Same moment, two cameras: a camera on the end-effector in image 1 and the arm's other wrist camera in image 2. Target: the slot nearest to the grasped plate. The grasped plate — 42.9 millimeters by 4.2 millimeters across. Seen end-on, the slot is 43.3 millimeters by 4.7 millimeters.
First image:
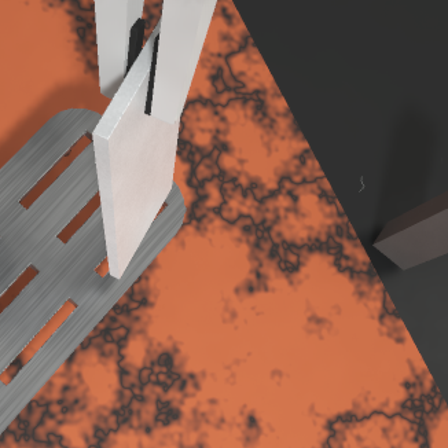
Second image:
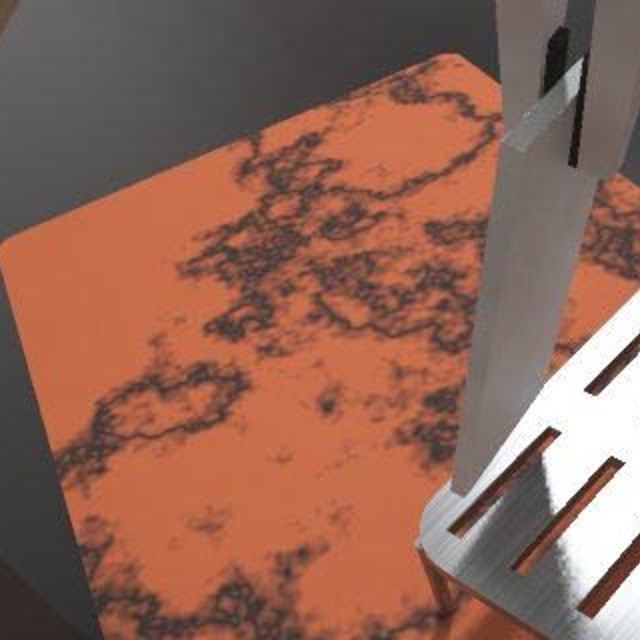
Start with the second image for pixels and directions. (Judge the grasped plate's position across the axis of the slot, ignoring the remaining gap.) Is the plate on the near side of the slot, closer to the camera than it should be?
No

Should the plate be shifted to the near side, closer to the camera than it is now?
Yes

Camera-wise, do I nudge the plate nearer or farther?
nearer

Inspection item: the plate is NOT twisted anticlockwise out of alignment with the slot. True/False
False

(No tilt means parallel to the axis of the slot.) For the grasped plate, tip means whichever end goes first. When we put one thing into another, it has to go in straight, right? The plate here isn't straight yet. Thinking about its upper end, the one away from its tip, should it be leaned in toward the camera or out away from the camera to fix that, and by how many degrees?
Out away from the camera, 7 degrees.

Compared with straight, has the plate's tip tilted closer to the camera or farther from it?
Farther from the camera.

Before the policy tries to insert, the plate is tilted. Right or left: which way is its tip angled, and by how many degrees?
Left, 14 degrees

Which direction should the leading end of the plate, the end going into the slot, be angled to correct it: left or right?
right
